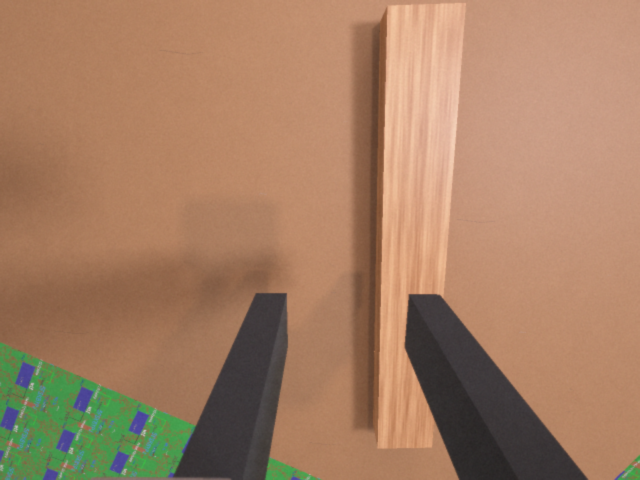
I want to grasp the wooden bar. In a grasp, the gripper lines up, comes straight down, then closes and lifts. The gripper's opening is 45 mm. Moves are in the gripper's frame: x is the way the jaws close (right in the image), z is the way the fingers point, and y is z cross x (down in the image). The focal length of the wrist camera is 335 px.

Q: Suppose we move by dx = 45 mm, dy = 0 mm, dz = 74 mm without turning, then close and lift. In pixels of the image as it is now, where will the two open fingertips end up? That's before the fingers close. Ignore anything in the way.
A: (375, 258) and (450, 258)

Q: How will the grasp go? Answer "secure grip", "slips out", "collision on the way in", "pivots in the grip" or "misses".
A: secure grip

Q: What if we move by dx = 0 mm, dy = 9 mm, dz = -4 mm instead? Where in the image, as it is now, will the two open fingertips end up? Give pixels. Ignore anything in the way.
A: (287, 344) and (406, 345)

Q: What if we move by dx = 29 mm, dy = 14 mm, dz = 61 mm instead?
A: (350, 288) and (429, 288)

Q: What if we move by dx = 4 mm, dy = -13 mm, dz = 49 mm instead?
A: (303, 248) and (391, 249)

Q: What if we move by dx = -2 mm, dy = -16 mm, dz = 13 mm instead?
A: (285, 266) and (396, 266)

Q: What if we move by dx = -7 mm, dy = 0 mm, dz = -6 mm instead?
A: (265, 326) and (388, 327)

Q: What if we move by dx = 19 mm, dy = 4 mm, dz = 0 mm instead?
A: (336, 328) and (452, 329)

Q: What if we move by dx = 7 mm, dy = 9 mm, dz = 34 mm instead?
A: (309, 300) and (401, 301)

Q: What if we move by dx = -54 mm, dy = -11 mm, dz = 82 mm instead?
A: (211, 235) and (285, 235)
